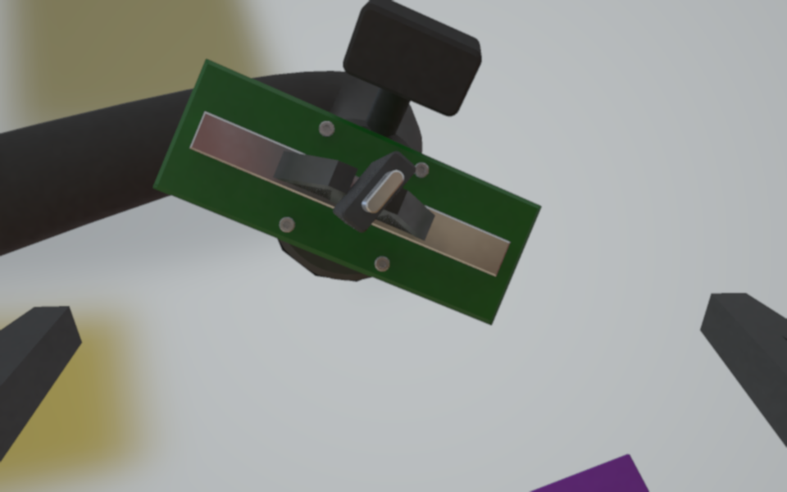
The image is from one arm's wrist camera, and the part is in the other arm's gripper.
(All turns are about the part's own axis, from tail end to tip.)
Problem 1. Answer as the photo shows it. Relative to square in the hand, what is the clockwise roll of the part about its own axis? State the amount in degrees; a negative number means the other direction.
17.5

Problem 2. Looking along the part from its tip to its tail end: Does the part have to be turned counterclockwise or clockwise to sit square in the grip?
counterclockwise
